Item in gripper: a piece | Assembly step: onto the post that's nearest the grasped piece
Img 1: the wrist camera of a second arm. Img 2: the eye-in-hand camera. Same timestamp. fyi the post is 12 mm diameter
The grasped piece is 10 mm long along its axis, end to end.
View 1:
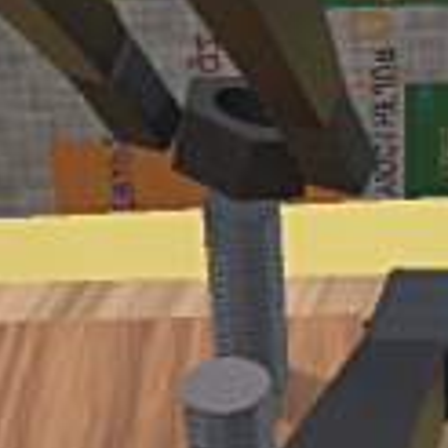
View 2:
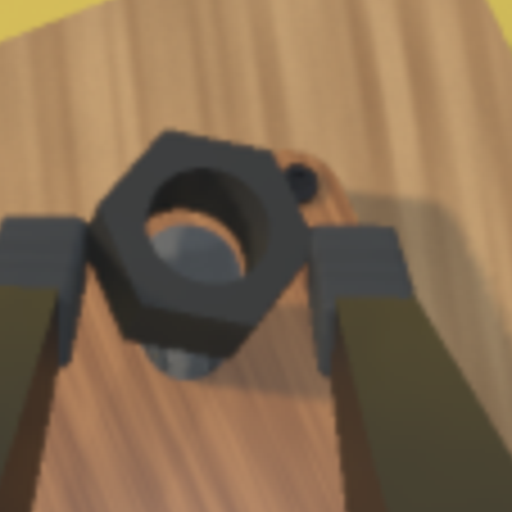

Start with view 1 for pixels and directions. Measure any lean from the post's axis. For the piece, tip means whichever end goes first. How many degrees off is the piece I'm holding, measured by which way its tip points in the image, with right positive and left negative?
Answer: -16.0°
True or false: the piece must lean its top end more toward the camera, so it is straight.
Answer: True
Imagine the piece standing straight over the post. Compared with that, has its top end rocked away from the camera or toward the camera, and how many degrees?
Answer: Away from the camera, 4.1 degrees.
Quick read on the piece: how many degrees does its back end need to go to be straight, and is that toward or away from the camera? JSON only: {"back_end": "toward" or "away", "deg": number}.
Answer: {"back_end": "toward", "deg": 4.1}
